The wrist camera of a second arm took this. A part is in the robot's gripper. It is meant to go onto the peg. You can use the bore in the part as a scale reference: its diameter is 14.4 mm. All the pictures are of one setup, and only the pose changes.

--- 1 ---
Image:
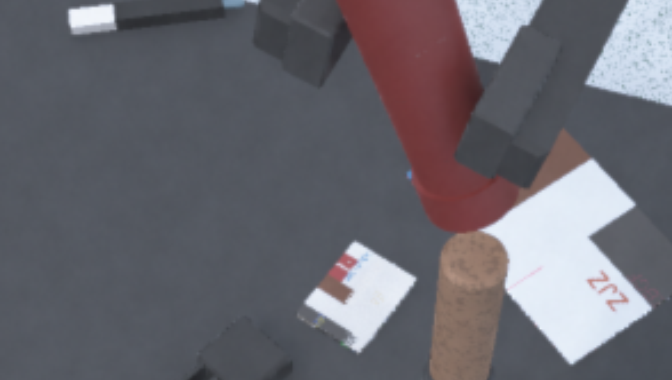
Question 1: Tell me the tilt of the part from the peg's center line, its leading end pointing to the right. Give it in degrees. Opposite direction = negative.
19
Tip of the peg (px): (475, 257)

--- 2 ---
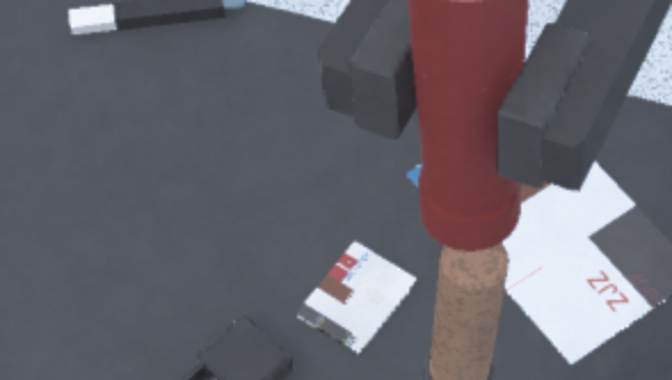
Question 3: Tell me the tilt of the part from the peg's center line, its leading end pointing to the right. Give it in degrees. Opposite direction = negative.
5
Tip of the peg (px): (475, 257)

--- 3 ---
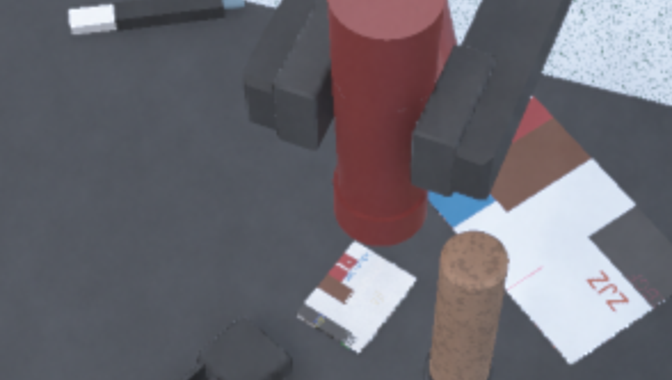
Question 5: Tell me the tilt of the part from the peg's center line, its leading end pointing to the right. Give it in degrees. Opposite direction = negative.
0
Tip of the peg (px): (475, 257)

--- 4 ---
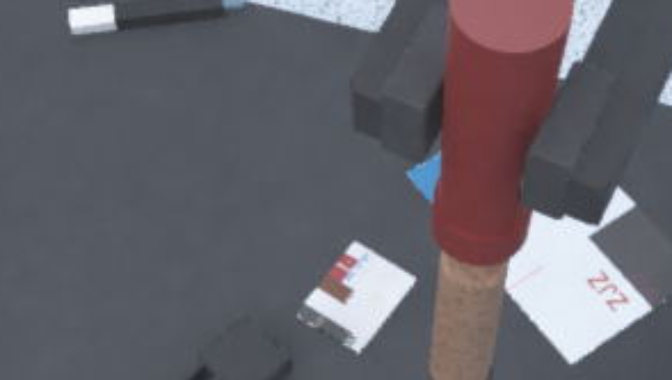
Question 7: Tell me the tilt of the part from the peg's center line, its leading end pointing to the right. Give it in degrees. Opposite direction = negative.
0
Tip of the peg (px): (475, 257)

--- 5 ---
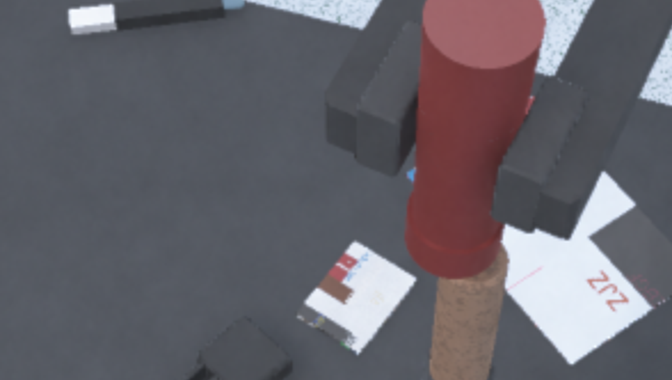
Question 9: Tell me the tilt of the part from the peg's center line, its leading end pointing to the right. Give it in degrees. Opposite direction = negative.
-1
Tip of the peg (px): (475, 257)

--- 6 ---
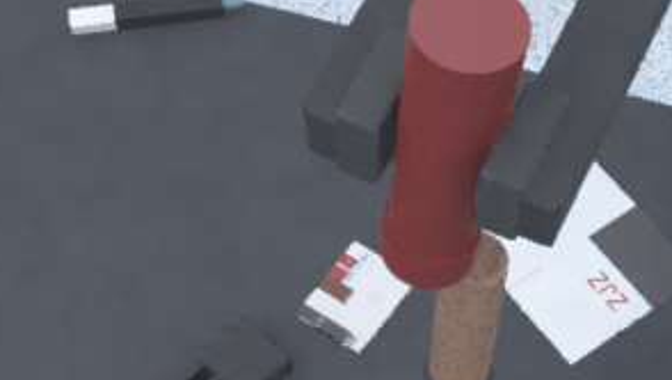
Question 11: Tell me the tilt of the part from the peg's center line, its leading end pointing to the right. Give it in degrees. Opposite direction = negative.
-3
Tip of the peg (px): (475, 257)

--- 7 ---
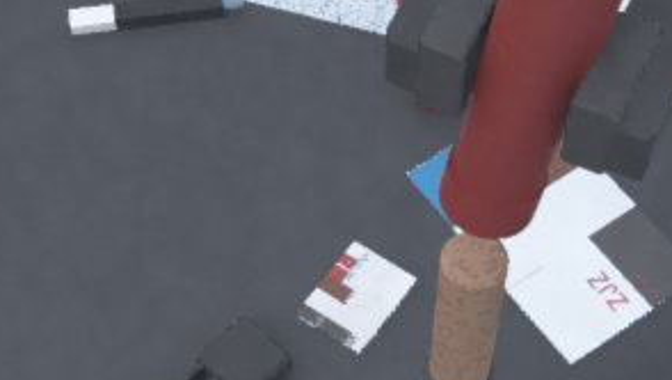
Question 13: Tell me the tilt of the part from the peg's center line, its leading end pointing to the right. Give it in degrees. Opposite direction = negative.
-7
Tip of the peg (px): (475, 257)

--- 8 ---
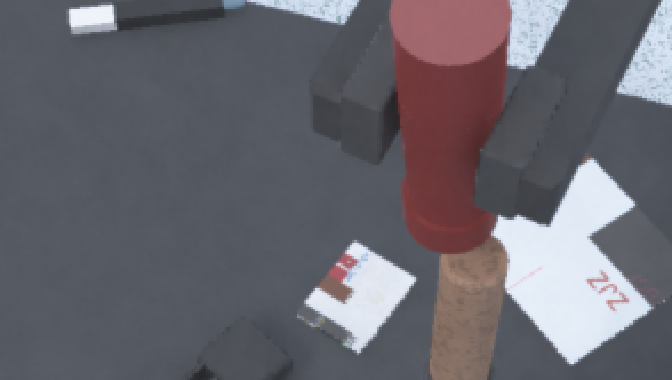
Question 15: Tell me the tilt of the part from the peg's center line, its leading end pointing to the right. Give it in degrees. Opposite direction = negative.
3
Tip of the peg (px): (475, 257)
